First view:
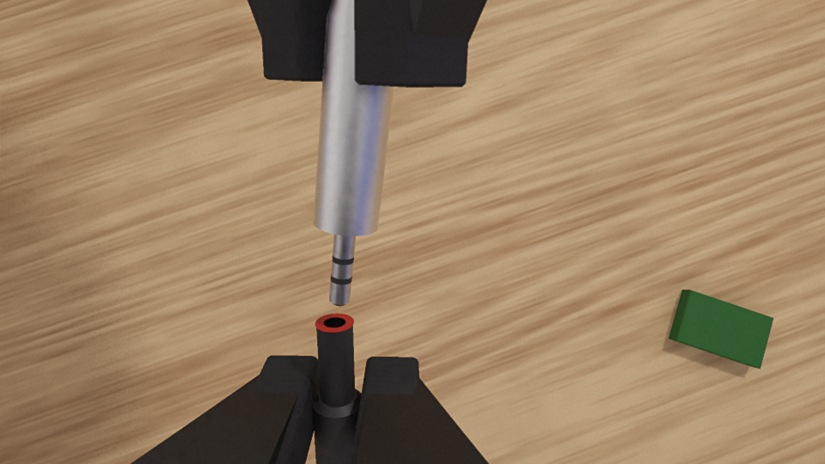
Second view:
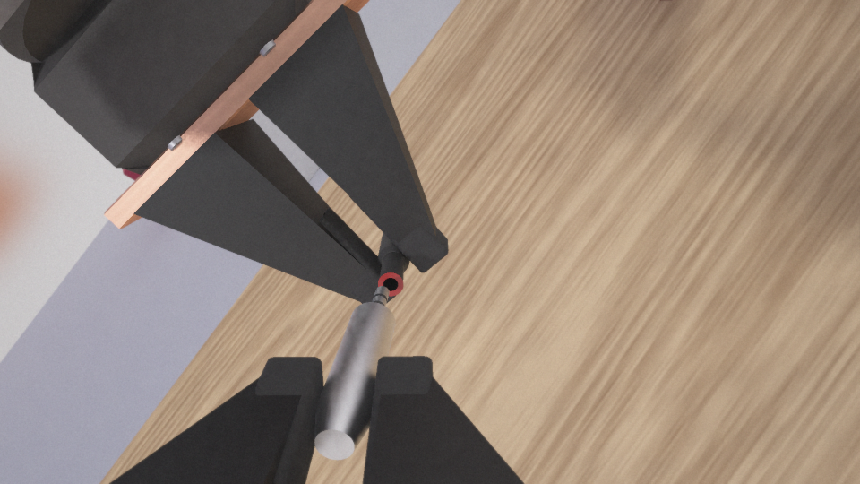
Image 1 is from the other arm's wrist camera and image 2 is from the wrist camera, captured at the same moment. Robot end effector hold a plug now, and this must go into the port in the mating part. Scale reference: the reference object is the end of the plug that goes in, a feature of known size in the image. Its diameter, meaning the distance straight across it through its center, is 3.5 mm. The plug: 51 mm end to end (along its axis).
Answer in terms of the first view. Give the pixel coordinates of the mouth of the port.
(334, 322)
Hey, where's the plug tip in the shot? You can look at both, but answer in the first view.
(339, 302)
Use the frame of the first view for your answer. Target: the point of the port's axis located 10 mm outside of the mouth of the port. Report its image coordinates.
(332, 269)
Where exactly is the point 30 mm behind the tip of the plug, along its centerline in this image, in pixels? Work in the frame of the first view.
(354, 124)
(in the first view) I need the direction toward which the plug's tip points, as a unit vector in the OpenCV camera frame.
[-0.13, 0.94, 0.33]
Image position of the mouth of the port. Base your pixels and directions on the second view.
(390, 284)
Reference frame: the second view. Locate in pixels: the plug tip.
(382, 291)
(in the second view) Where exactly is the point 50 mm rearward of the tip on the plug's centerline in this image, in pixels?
(336, 439)
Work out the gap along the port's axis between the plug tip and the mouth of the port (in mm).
5 mm
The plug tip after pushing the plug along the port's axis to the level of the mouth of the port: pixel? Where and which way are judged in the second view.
(383, 283)
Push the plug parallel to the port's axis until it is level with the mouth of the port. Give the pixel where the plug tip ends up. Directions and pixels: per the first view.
(340, 326)
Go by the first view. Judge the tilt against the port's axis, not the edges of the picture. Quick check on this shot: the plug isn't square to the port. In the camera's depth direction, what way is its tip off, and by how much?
Away from the camera, 2°
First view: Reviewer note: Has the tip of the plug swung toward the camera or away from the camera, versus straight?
The tip has swung 2° away from the camera.
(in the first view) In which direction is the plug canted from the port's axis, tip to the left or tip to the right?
left
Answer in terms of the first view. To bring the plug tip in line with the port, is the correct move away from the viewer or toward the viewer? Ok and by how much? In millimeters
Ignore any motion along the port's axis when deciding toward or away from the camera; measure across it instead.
away, 2 mm
